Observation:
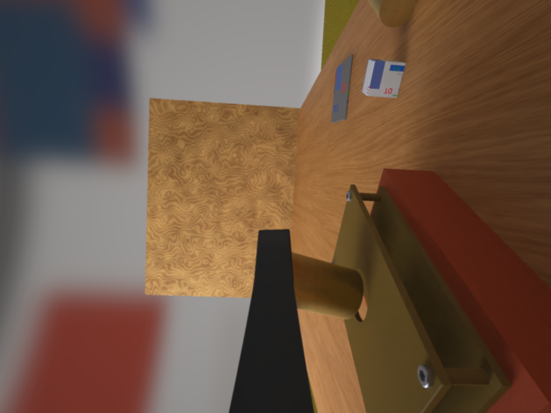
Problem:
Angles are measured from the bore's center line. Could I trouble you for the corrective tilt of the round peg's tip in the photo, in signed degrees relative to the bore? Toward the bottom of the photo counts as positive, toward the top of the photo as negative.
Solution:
-10°

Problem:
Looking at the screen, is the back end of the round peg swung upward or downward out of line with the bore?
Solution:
upward

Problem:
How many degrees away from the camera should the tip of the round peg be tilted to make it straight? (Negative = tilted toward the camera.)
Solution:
-17°

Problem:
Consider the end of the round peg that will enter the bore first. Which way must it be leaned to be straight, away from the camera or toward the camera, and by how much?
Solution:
Toward the camera, 17°

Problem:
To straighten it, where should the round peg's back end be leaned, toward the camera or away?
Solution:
It should be leaned away from the camera.
